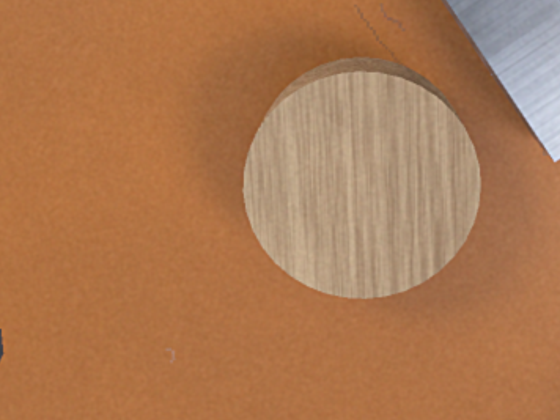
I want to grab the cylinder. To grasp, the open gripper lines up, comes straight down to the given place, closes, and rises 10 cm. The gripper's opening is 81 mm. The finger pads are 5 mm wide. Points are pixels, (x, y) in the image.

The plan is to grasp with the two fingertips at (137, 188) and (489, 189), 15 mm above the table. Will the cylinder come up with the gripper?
Yes.
